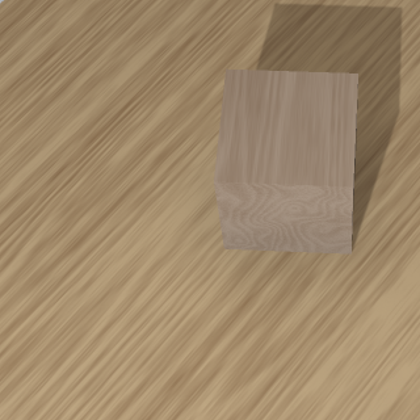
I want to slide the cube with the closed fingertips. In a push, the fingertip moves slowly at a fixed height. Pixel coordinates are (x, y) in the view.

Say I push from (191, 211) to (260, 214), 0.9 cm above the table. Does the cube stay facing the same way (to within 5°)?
No
